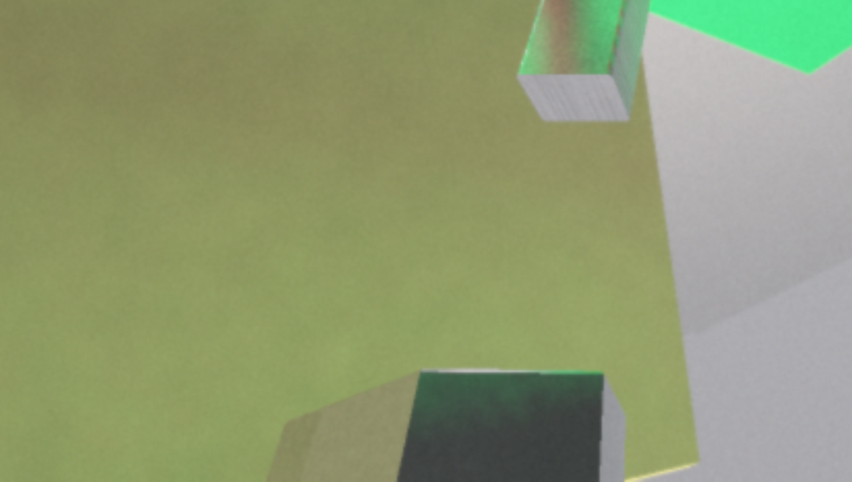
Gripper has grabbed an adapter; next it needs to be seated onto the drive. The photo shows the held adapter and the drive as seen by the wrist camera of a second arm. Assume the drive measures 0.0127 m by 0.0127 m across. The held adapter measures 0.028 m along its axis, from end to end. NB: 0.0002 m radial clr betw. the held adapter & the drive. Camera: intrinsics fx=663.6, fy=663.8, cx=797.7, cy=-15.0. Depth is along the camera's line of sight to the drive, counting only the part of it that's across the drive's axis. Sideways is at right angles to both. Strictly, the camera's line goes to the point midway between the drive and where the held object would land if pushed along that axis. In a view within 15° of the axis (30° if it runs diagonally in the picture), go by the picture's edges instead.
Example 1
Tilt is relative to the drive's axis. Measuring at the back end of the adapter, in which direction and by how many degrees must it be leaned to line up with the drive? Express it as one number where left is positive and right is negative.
+7°
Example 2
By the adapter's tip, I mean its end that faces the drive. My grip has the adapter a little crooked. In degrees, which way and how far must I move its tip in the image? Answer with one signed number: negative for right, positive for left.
-7°
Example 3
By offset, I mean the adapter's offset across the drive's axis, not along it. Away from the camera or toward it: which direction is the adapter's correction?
Away from the camera.
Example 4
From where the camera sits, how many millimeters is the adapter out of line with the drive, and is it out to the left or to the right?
2 mm, to the left
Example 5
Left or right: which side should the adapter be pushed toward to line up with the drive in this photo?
right
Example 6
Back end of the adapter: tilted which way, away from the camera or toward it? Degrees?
Toward the camera, 8°
